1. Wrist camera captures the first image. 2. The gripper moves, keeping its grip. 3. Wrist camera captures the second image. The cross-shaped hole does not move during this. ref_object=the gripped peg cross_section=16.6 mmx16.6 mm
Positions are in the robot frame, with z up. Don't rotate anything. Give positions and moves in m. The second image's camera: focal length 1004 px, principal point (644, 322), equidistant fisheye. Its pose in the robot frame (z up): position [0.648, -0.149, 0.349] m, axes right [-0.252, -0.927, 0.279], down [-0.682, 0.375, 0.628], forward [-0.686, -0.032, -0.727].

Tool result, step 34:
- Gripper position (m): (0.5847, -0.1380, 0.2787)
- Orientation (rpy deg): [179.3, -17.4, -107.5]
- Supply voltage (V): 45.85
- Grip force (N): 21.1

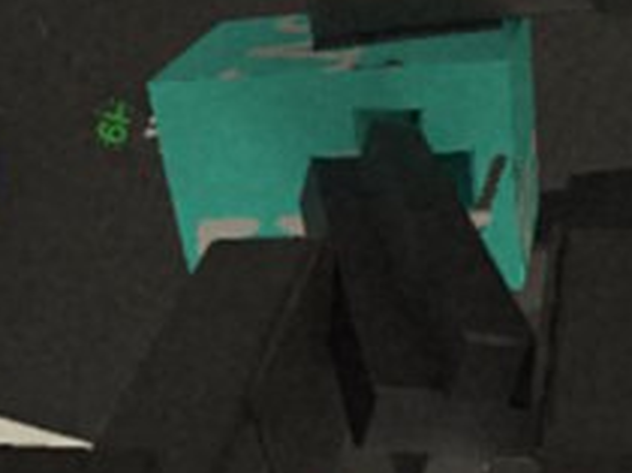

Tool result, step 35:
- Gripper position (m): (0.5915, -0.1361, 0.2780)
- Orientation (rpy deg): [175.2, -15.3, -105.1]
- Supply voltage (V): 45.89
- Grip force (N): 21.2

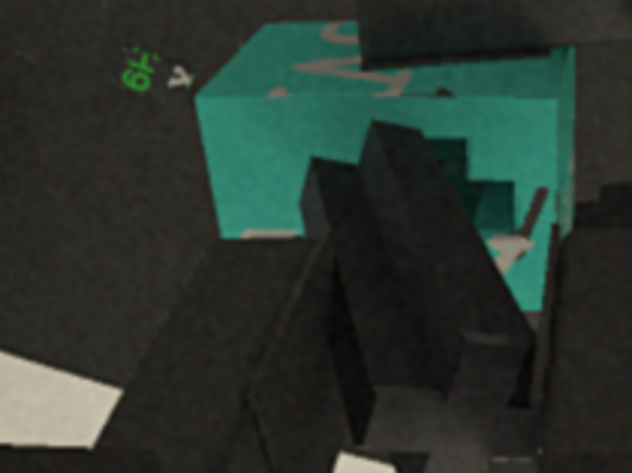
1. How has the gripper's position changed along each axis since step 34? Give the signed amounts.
(0.0068, 0.0019, -0.0007)
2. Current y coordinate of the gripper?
-0.1361 m
